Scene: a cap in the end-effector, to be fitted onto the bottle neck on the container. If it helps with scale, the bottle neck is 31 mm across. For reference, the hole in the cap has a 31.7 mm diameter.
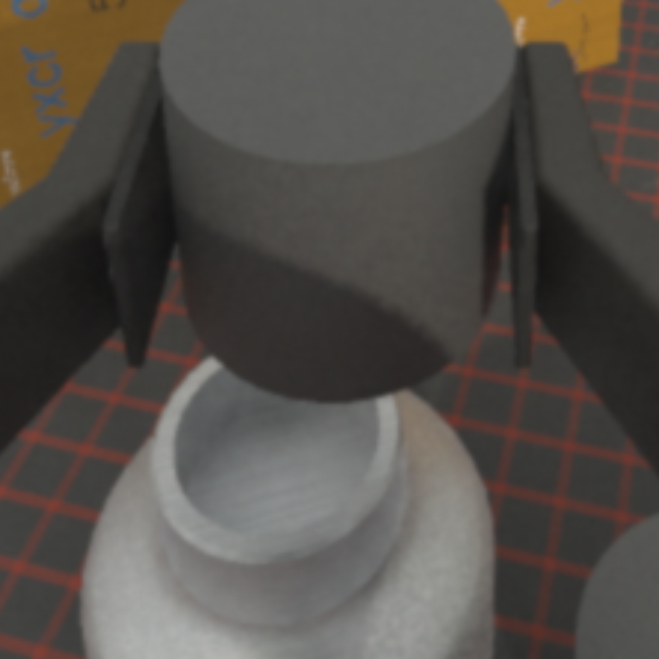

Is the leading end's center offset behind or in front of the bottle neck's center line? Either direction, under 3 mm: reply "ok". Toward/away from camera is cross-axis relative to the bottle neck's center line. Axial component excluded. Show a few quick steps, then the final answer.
Leading end at (343, 263), bottle neck at (277, 431)
Gap along the axis ≈ 31.0 mm
Pushed straight on, it lands at (357, 447)
Its miss has a component of 30.2 px toward the viewer
Scale that way ≈ 7.48 px/mm
Offset = 30.2 / 7.48 = 4.0 mm
Answer: in front
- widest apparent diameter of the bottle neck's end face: 252 px
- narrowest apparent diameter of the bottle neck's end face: 213 px
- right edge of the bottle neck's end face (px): (396, 409)
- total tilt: 3 degrees
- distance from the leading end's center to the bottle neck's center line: 10.3 mm
